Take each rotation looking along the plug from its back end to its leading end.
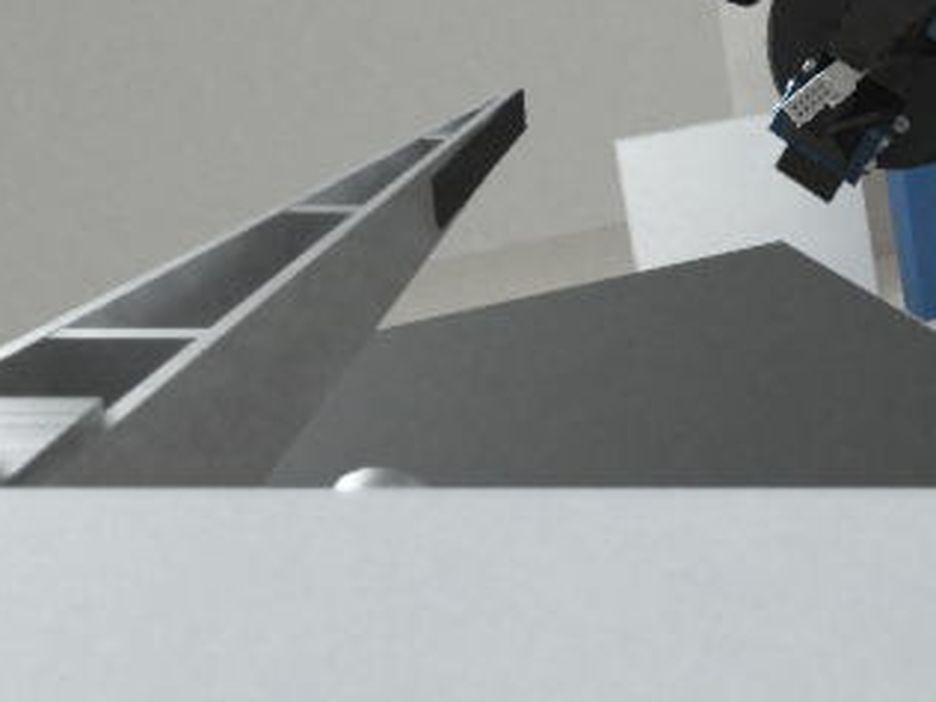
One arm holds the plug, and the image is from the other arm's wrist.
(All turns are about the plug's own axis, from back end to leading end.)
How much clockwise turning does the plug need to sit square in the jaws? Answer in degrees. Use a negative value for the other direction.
19
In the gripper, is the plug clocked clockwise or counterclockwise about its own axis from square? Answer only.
counterclockwise
